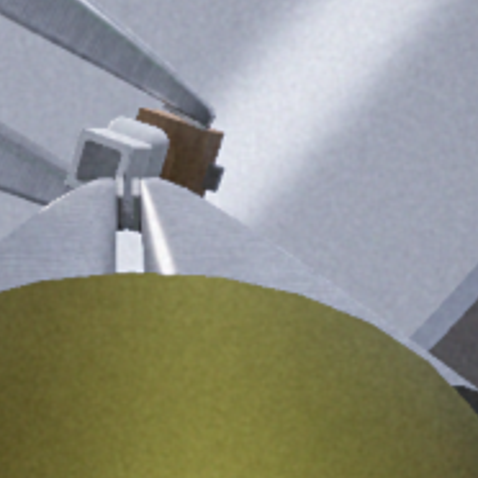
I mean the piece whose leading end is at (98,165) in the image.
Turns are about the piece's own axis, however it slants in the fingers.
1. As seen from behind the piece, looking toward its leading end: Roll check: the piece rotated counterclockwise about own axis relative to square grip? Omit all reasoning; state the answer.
No

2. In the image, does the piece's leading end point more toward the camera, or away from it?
Toward
